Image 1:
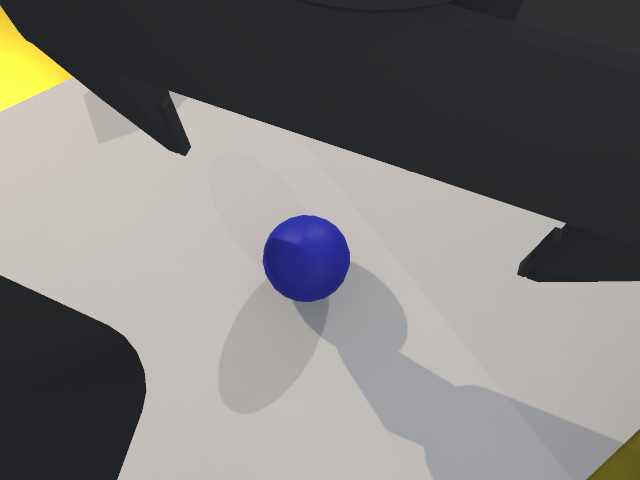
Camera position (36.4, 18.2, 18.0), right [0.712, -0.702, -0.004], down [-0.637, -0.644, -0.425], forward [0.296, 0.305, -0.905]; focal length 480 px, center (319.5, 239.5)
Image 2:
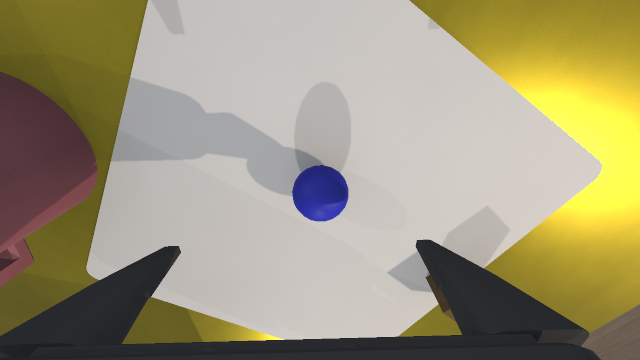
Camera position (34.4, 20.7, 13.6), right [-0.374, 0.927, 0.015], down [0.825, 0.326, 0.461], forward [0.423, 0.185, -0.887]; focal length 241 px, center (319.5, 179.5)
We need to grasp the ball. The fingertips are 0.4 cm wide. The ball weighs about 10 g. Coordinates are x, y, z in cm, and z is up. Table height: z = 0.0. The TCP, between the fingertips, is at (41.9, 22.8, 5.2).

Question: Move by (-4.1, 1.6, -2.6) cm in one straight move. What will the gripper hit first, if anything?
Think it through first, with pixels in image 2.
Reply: Path of the gripper's tip: (298, 245) to (360, 157)
Height above the table: 5.2 cm to 2.6 cm
Nothing is in the way.
Answer: Nothing
